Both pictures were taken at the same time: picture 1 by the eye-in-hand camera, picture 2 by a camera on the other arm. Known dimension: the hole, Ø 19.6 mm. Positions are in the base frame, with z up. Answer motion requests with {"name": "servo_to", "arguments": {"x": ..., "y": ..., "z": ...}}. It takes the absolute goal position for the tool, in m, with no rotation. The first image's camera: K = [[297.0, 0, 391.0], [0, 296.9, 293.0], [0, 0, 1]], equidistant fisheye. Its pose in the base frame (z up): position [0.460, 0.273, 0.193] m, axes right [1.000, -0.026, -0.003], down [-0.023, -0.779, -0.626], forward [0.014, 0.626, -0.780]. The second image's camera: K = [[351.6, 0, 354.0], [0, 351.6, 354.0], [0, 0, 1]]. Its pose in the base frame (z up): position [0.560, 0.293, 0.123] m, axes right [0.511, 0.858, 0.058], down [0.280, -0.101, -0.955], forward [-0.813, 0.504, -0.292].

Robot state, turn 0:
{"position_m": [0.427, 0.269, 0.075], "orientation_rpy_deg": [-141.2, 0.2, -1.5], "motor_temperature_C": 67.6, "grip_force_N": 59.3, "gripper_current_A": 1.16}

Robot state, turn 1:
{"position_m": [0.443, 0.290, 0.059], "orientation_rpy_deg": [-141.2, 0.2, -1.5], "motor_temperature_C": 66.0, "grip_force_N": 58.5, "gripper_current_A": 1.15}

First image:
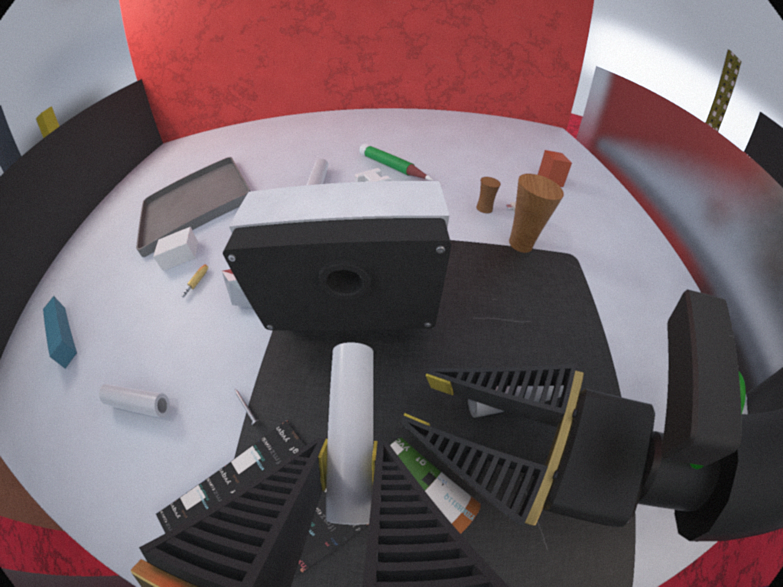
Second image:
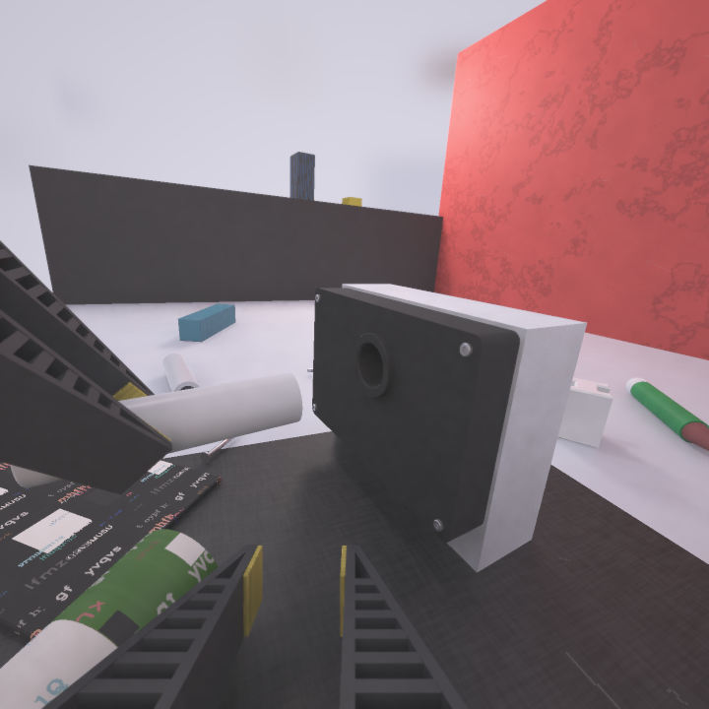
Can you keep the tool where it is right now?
{"name": "servo_to", "arguments": {"x": 0.443, "y": 0.290, "z": 0.059}}

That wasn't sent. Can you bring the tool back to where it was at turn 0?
{"name": "servo_to", "arguments": {"x": 0.427, "y": 0.269, "z": 0.075}}
